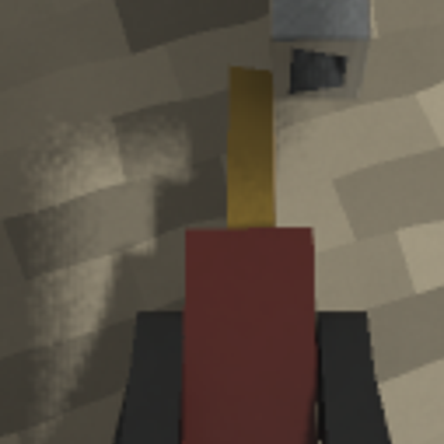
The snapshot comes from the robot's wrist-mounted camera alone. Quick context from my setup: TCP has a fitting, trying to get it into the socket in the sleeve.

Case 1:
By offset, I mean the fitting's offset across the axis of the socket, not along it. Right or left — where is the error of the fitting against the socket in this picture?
Left
